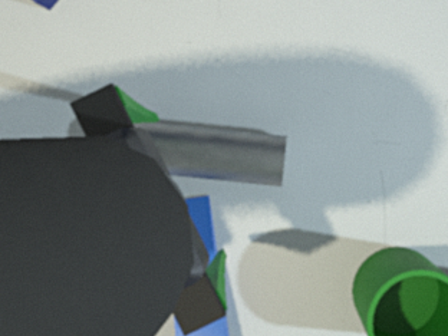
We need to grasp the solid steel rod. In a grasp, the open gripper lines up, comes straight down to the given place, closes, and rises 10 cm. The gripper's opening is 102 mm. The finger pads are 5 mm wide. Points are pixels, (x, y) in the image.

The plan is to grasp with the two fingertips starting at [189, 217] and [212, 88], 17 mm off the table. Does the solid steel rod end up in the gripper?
Yes.
